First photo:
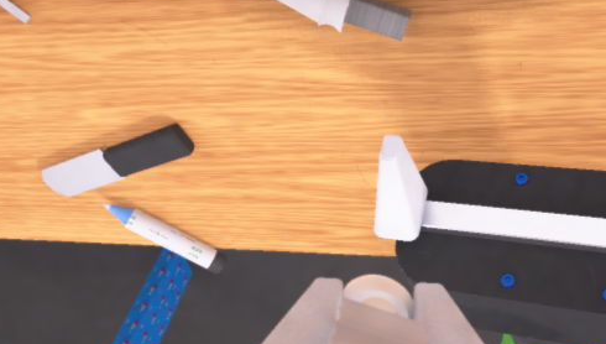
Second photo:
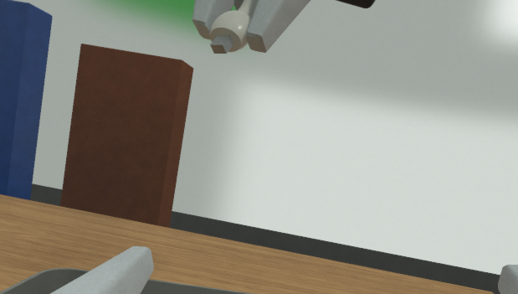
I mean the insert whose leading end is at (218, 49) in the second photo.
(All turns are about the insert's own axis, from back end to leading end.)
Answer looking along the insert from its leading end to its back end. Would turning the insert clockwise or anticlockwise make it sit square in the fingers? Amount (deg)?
16° clockwise
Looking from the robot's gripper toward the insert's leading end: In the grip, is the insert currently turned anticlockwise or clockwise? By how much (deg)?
16° clockwise
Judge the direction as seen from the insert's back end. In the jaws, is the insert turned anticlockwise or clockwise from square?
Clockwise
